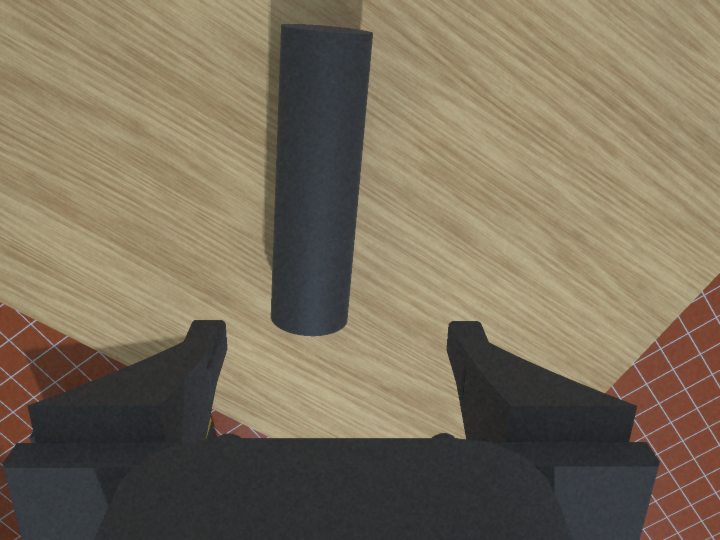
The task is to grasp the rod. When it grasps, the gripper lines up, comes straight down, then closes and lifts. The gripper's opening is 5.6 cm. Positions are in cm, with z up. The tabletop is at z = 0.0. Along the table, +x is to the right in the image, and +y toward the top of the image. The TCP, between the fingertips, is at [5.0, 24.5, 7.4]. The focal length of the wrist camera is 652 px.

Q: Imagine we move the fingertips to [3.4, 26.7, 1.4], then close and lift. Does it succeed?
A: Yes.

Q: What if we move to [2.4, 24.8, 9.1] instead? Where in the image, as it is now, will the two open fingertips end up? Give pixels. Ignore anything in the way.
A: [99, 366] and [347, 367]

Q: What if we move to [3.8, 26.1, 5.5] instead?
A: [190, 250] and [397, 251]

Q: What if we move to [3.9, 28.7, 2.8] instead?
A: [202, 133] and [394, 135]
